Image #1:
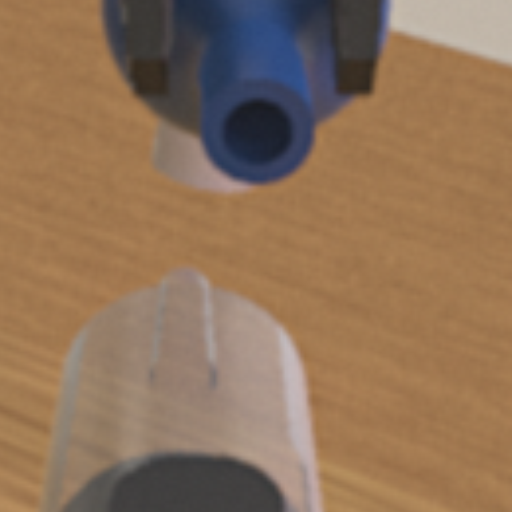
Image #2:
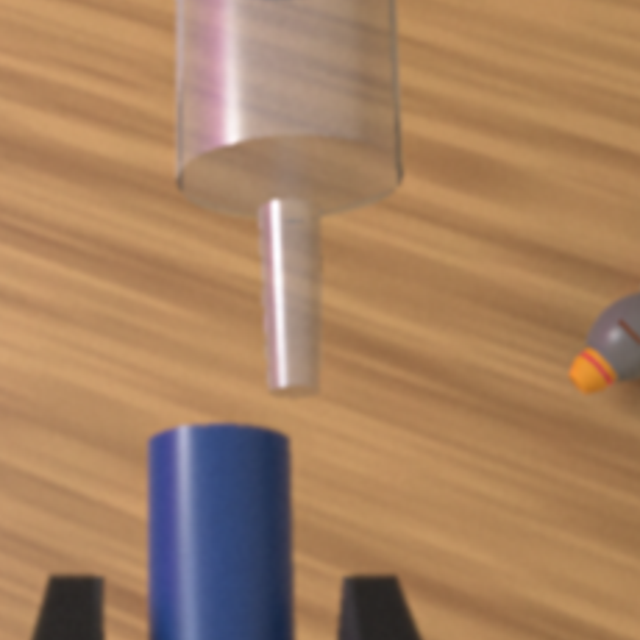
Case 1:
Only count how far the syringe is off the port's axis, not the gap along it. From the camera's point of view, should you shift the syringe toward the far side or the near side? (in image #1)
The near side
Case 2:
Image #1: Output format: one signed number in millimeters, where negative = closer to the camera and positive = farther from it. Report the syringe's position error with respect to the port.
12.8
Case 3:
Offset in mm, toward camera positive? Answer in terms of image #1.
-12.8 mm
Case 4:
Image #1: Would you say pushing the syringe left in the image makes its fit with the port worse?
Yes
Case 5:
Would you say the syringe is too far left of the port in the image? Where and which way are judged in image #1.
Yes
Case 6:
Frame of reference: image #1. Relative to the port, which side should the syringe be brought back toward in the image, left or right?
Right
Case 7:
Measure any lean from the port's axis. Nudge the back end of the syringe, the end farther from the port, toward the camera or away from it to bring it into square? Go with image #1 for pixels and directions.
Away from it
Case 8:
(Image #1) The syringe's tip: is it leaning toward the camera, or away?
away
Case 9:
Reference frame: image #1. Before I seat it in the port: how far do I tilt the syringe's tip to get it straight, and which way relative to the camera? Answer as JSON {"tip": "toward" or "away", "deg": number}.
{"tip": "toward", "deg": 2}
